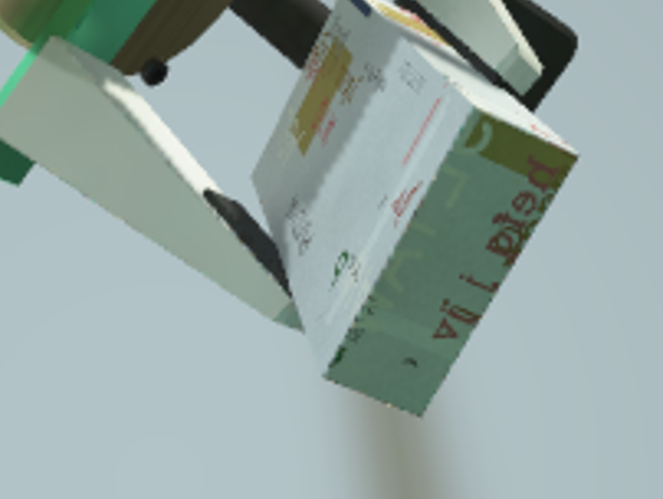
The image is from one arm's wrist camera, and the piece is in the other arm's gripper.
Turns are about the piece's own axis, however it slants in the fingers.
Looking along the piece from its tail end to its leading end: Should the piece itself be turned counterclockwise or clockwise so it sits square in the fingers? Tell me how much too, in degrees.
counterclockwise, 13.9 degrees
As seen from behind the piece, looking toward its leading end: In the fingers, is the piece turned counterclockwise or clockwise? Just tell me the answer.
clockwise
